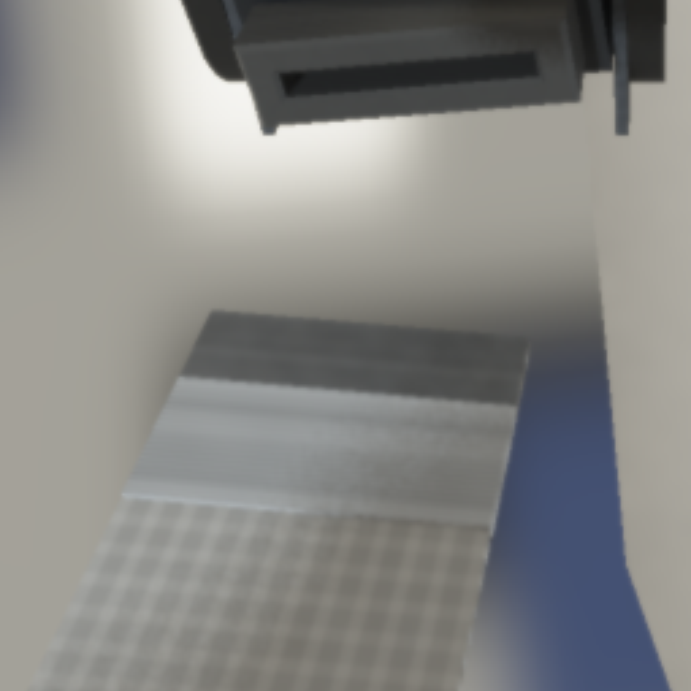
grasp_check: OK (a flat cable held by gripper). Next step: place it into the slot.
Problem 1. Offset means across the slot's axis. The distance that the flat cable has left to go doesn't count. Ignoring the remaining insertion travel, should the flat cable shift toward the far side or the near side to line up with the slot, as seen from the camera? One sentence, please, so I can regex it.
It should shift toward the far side.

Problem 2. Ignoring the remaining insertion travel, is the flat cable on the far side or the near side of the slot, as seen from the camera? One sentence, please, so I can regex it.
It is on the near side.

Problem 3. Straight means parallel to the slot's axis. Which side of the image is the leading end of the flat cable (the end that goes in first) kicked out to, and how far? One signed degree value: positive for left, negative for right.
-3.0°

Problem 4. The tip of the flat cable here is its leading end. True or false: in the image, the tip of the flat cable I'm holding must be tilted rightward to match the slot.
False

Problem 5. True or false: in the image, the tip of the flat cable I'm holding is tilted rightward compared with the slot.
True

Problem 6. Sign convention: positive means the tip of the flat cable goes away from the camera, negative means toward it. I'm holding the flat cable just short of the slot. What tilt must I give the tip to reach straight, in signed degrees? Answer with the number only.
1.9

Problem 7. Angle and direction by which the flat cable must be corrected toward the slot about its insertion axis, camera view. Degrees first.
8.8° counterclockwise

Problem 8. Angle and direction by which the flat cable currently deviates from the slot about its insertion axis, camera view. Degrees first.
8.8° clockwise

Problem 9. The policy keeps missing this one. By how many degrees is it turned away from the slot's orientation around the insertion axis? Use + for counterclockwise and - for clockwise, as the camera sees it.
-8.8°

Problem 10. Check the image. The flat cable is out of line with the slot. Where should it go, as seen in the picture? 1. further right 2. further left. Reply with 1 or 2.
2
